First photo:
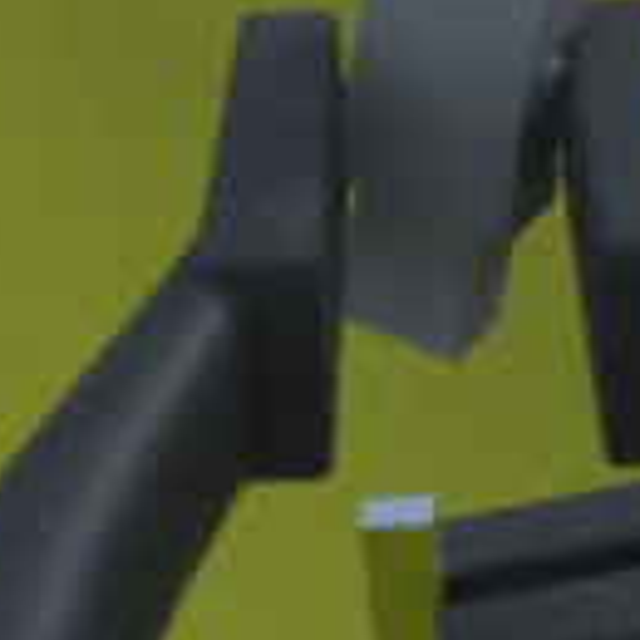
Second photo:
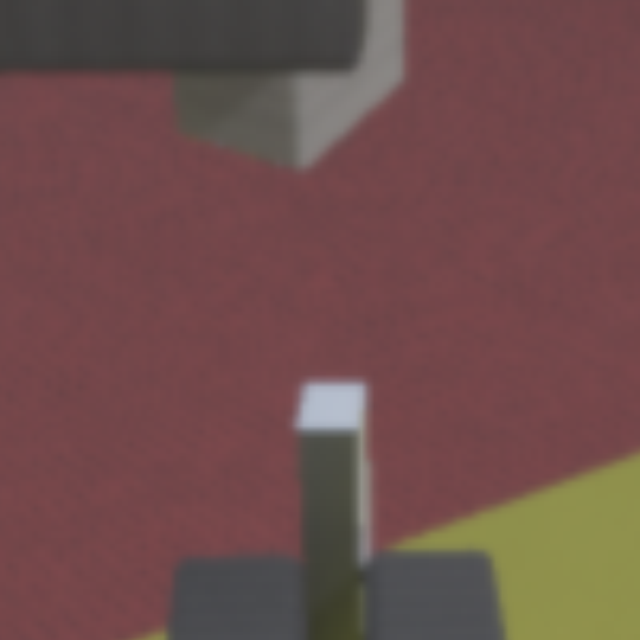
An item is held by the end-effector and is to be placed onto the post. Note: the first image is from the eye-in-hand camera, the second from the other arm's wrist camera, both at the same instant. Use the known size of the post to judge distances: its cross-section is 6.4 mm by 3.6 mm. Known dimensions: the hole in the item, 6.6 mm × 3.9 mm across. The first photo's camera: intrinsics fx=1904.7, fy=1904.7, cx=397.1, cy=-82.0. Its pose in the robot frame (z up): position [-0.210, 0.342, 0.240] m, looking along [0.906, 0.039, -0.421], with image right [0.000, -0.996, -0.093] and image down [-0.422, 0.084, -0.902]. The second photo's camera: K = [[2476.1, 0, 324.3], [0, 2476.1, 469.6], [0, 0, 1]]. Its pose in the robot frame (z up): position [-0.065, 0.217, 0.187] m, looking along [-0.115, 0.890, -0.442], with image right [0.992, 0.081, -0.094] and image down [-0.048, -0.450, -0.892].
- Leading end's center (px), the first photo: (418, 319)
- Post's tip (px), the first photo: (397, 511)
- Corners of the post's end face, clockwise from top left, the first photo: (361, 500), (433, 495), (433, 522), (360, 527)
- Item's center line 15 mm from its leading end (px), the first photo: (445, 159)
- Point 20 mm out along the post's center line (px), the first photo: (375, 316)
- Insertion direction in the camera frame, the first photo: [0.09, 0.93, 0.36]
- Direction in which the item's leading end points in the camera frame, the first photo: [-0.14, 0.93, 0.35]
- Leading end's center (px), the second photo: (292, 106)
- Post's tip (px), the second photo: (331, 405)
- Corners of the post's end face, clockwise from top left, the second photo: (306, 383), (364, 383), (357, 428), (297, 428)
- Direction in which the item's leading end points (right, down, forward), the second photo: [0.04, 0.77, 0.64]
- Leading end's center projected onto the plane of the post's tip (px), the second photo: (305, 431)
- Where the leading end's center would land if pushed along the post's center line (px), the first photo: (438, 518)

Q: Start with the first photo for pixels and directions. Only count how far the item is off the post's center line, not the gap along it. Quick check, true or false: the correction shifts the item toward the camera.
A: False

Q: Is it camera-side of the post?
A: Yes.

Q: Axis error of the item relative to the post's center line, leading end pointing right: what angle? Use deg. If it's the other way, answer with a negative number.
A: -12.9

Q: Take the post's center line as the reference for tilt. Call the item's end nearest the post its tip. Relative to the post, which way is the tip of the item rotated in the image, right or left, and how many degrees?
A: Left, 12.9 degrees

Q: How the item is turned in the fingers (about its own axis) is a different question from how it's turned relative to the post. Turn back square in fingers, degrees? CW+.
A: -27.6°

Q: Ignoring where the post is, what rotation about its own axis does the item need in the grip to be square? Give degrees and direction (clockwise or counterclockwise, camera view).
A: 27.6° counterclockwise

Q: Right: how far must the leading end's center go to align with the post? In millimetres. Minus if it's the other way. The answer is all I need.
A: -4

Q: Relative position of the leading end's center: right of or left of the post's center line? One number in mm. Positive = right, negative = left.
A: 4

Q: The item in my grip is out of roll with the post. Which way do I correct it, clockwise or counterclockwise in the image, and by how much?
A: Counterclockwise, by 27.6°.

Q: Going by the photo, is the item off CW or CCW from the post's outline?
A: It's off 27.6° CW.

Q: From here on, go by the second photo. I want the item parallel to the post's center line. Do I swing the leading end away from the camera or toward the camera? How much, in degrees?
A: 12.9 deg toward

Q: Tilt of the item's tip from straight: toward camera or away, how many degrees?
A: Away, 12.9°
